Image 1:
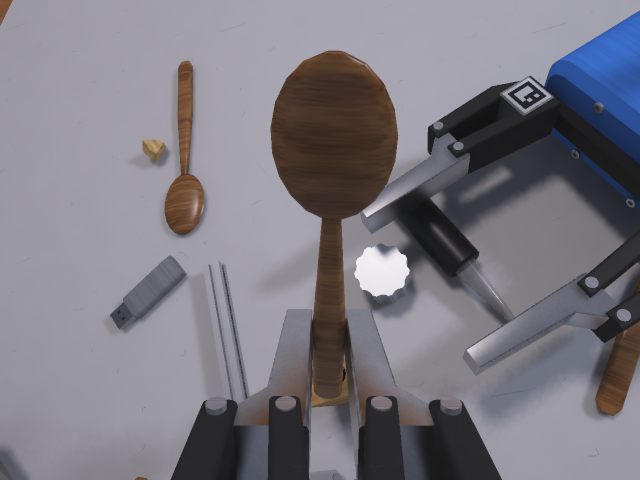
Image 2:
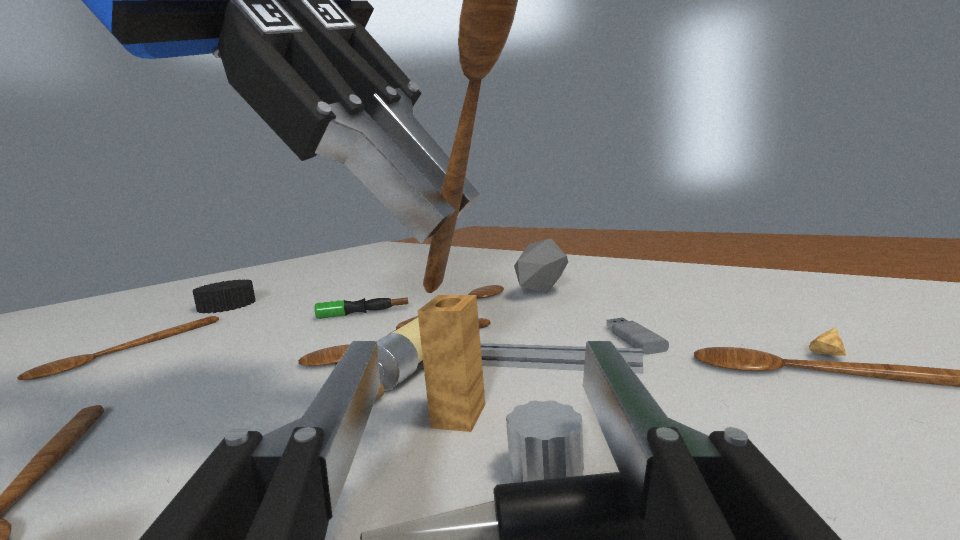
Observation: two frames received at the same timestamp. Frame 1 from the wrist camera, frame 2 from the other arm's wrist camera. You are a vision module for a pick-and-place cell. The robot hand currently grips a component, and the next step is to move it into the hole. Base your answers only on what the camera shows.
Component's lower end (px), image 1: [327, 395]
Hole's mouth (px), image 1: [328, 375]
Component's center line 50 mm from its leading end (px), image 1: [329, 315]
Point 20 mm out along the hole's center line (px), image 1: [315, 373]
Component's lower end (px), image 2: [431, 289]
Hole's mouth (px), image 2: [448, 302]
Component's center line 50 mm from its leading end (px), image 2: [452, 189]
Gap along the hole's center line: 5.9 mm
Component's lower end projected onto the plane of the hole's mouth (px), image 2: [432, 301]
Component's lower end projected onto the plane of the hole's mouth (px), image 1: [330, 395]
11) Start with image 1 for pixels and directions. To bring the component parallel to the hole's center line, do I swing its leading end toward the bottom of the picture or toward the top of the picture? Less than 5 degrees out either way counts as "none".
Up
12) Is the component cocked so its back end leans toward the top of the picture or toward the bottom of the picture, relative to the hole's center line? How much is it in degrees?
Up, 28 degrees
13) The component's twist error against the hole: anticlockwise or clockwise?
The twist error is clockwise.
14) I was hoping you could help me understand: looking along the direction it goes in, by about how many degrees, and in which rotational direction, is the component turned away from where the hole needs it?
19° clockwise
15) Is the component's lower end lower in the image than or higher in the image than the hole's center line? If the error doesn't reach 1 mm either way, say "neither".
Lower
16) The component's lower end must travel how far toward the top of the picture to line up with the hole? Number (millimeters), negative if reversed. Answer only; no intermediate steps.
7.5
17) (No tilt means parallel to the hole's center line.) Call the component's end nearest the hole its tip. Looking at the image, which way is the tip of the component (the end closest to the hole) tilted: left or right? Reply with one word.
left
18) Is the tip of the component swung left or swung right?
It's swung left.
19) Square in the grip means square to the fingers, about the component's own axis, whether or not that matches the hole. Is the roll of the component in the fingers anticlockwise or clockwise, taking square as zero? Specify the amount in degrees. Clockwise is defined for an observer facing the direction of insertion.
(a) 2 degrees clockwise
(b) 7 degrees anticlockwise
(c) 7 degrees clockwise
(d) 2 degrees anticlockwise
c
